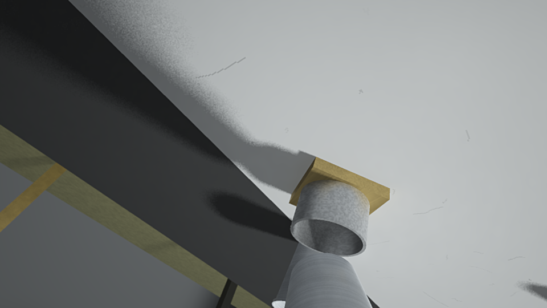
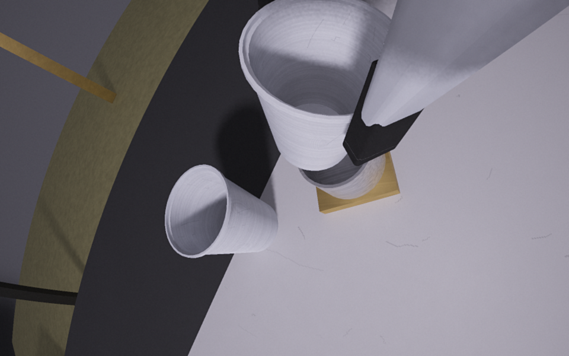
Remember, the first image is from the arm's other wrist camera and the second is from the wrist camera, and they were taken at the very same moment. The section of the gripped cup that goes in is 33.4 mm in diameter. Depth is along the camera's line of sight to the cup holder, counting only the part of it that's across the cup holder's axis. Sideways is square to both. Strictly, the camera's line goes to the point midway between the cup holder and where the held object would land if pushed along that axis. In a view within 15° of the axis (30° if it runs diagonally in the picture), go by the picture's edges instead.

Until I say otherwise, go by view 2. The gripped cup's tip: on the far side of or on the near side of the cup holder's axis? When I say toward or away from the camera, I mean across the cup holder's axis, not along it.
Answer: Near side

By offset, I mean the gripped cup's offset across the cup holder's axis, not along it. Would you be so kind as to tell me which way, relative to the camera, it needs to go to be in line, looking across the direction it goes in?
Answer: Away from the camera

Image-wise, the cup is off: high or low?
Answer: Low

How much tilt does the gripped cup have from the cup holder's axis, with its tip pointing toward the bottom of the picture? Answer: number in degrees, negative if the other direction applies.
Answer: 24

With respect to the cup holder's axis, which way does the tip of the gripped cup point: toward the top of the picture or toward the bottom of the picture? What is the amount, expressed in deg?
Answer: Down, 24 deg

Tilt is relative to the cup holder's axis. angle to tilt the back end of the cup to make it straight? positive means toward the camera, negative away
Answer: -21°

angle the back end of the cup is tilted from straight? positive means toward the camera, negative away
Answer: +21°
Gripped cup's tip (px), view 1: (323, 280)
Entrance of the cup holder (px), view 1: (326, 238)
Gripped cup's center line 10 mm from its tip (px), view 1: (325, 296)
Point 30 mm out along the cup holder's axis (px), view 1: (315, 295)
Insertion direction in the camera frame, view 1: [0.30, -0.70, 0.64]
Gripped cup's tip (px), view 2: (313, 134)
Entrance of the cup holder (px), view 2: (332, 147)
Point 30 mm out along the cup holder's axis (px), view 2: (303, 121)
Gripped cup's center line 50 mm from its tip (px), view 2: (325, 59)
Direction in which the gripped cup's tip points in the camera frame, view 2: [0.00, 0.34, 0.94]
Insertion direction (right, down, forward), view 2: [0.52, 0.29, 0.81]
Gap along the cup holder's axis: 21.7 mm
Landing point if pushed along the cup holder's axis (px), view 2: (332, 151)
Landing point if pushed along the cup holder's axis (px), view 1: (330, 240)
